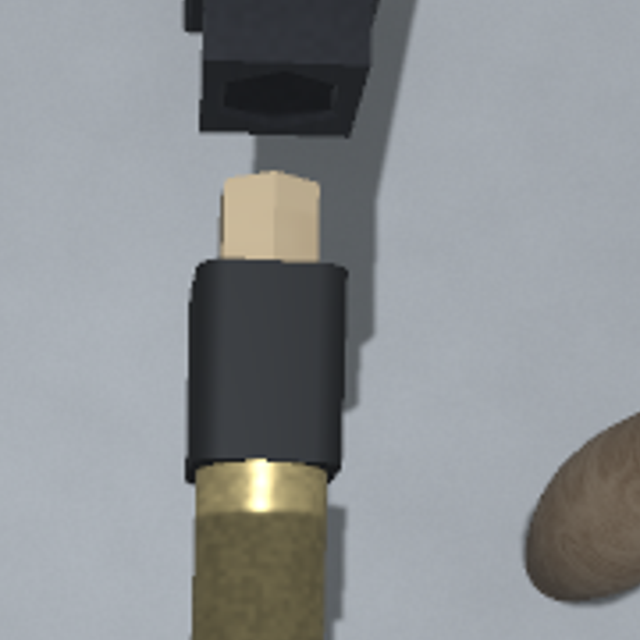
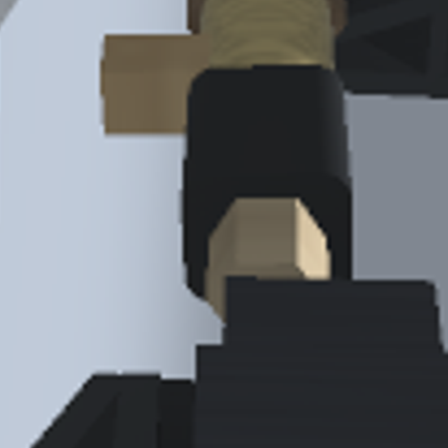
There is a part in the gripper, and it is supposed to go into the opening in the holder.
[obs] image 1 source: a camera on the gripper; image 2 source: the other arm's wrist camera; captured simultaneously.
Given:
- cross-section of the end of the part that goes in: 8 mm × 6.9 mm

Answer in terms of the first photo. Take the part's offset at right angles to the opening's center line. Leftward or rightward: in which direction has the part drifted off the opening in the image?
Leftward
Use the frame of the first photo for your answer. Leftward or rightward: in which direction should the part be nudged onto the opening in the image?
Rightward
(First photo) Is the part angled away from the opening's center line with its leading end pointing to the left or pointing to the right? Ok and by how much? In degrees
0°
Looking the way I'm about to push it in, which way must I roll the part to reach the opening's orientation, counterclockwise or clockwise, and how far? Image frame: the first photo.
Counterclockwise, 3°.
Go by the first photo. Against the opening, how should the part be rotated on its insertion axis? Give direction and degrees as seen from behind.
Anticlockwise 3°
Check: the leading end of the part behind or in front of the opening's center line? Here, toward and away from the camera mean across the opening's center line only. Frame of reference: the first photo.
behind
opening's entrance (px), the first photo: (280, 100)
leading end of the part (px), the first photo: (269, 189)
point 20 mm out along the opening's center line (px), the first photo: (272, 371)
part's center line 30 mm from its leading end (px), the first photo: (258, 591)
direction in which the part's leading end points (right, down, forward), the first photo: [0.03, -0.99, 0.11]
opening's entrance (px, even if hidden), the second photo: (325, 351)
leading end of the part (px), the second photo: (268, 304)
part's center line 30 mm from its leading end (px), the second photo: (266, 68)
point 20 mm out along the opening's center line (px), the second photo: (317, 176)
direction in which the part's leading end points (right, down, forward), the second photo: [-0.02, 0.58, -0.82]
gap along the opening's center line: 5 mm
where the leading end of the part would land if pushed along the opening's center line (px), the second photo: (268, 355)
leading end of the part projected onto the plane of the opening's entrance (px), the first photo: (271, 119)
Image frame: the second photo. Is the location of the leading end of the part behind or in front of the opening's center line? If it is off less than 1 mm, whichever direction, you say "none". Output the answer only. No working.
none
